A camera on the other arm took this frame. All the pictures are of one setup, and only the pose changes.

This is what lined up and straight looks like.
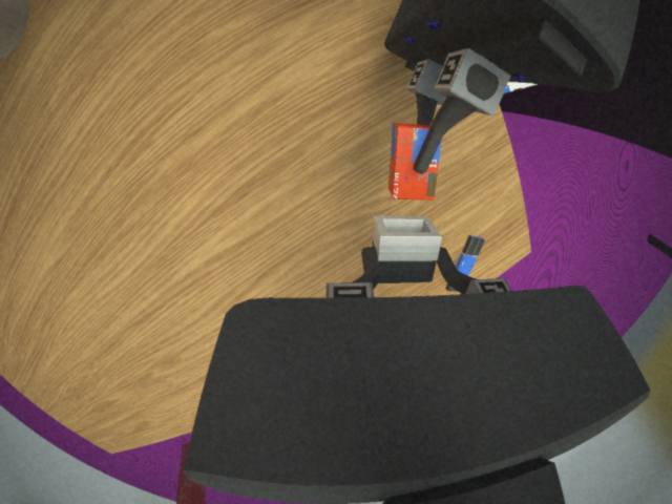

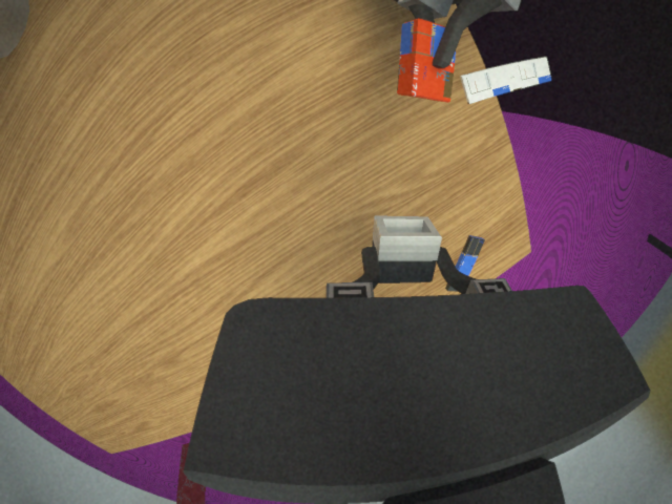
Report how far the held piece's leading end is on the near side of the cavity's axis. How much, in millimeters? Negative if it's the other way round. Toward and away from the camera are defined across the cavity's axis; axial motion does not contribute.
1.2

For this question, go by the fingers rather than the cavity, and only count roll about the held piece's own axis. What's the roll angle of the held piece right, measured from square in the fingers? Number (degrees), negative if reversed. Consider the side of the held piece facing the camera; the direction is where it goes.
-0.2
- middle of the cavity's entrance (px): (406, 225)

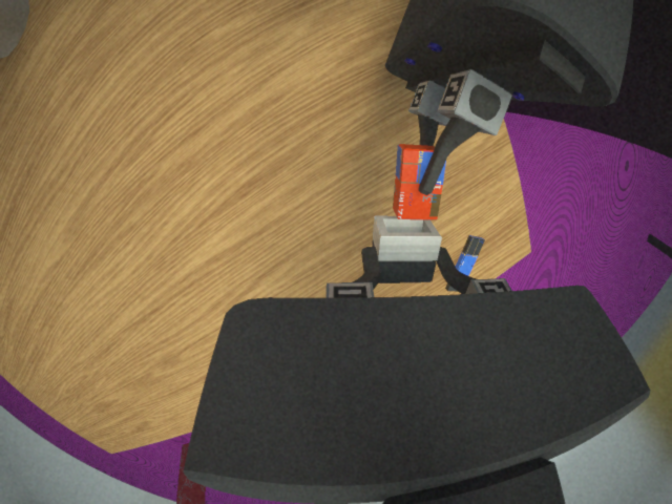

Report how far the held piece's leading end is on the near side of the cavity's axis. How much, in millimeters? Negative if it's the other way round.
0.3

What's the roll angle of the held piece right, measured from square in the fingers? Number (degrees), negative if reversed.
0.0
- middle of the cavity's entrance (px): (406, 225)

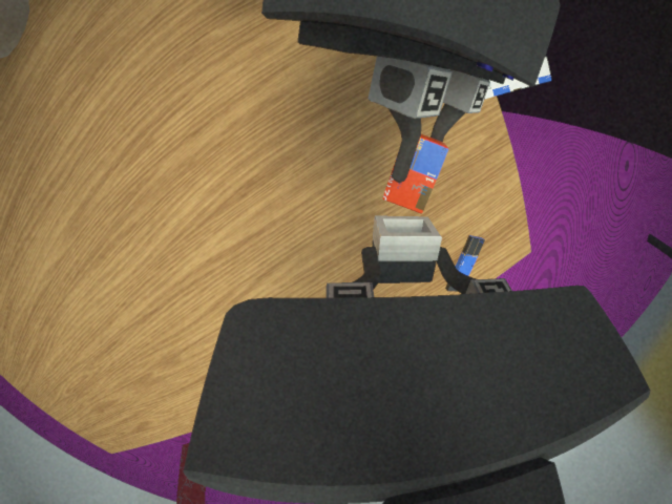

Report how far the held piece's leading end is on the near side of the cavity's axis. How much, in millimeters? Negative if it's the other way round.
0.9

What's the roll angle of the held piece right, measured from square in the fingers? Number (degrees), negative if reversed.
28.8
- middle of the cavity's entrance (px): (406, 225)

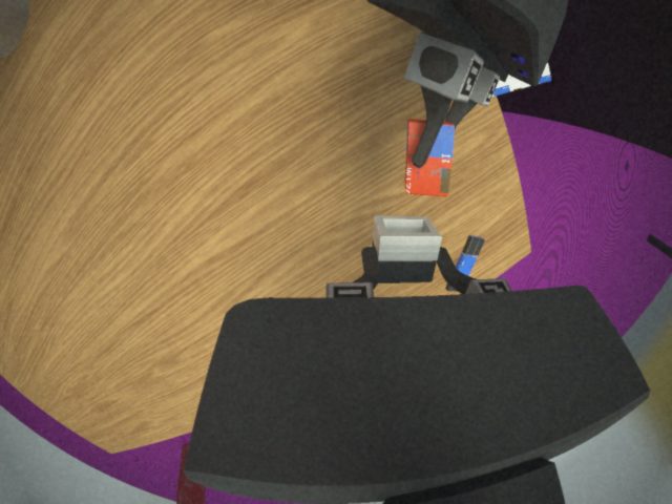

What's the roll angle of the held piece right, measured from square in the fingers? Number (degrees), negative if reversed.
27.9
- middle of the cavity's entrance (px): (406, 225)

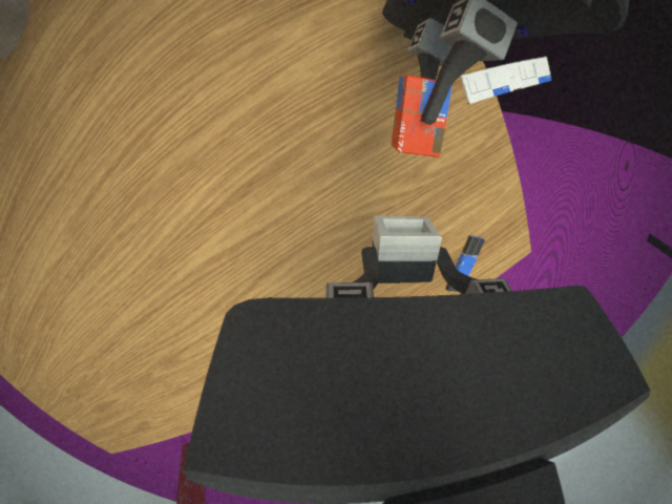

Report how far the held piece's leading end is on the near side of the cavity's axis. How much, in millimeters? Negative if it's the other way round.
0.2

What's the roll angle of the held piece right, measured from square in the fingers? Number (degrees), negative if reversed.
0.1
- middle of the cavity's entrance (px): (406, 225)

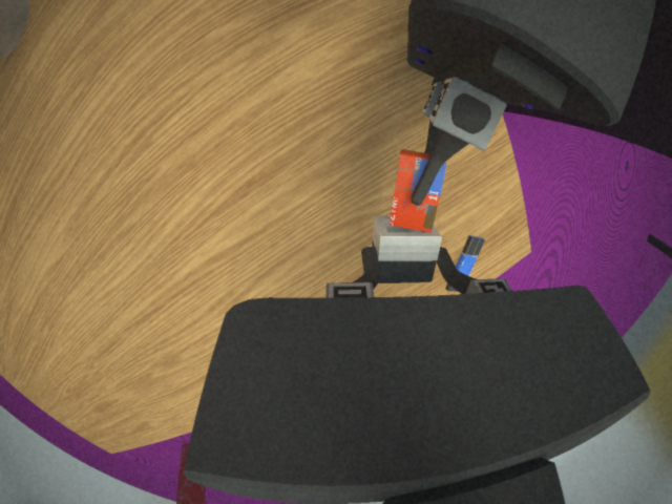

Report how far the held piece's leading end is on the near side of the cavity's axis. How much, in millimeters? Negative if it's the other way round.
6.6

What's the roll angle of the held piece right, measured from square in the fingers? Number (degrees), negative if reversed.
-0.1
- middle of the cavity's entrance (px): (406, 225)

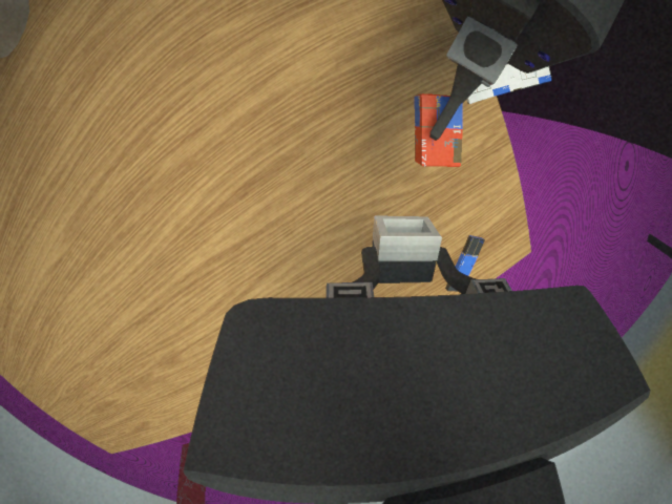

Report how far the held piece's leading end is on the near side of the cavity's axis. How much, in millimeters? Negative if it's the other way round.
-8.3

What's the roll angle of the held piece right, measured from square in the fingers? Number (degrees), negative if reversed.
28.0
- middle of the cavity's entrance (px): (406, 225)
